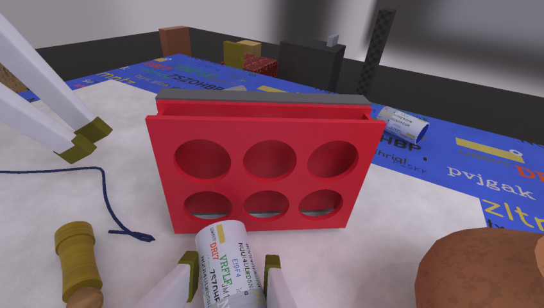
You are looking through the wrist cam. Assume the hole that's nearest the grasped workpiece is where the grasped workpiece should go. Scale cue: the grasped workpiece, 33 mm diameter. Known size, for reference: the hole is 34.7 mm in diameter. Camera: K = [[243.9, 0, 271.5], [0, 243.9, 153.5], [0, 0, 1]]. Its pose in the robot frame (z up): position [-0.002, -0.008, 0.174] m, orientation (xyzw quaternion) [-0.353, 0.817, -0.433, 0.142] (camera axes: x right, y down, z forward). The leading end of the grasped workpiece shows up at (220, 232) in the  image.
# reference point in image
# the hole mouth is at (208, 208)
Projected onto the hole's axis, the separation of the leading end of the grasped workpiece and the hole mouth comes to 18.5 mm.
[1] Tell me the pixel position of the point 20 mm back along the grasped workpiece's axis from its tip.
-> (226, 262)
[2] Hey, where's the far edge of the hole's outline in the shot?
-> (206, 223)
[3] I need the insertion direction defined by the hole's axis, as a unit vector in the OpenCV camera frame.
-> [-0.10, -0.59, 0.80]
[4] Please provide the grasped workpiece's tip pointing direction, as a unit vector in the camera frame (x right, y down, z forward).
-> [-0.33, -0.72, 0.61]
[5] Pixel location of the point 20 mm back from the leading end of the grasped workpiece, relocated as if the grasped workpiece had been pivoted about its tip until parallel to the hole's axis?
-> (218, 260)
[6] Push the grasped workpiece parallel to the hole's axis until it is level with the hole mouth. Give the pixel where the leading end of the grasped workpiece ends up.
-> (222, 211)
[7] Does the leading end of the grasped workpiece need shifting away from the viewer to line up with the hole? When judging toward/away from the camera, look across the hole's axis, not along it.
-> No
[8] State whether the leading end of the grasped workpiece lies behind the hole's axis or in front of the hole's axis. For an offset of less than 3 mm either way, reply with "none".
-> none
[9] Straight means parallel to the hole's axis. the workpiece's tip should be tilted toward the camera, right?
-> no
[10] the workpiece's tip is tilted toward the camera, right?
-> yes
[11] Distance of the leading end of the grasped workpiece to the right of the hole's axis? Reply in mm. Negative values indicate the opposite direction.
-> 10
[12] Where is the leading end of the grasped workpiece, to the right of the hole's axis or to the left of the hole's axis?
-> Right
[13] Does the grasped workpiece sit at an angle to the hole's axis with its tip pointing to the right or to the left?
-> Left
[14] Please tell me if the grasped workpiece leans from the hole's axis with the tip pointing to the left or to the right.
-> Left
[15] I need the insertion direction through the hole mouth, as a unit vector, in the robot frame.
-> [0.77, -0.64, 0.00]
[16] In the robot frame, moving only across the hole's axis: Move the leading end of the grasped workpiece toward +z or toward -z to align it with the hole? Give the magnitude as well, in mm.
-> +z, 3 mm
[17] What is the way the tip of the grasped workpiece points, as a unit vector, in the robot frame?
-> [0.89, -0.42, 0.20]
